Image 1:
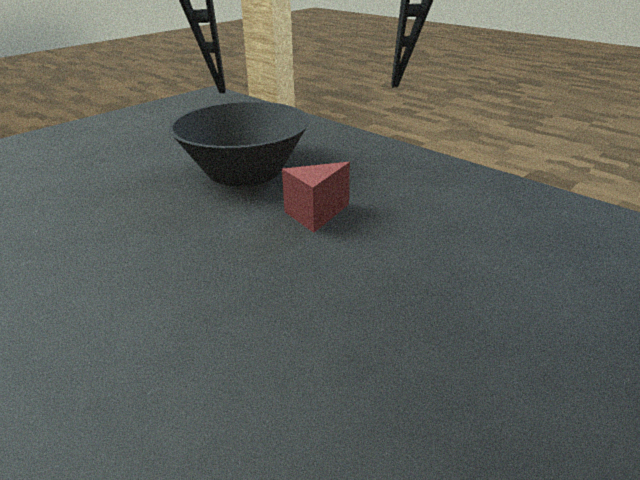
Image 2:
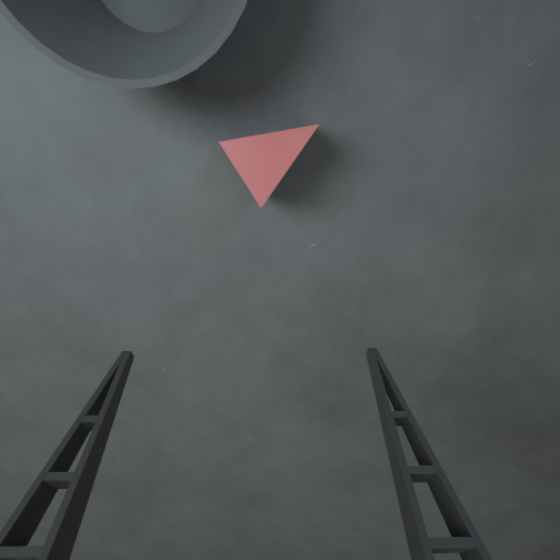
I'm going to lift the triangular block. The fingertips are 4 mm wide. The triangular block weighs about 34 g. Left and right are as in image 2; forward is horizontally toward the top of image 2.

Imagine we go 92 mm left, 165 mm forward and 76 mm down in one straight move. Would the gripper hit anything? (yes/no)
no
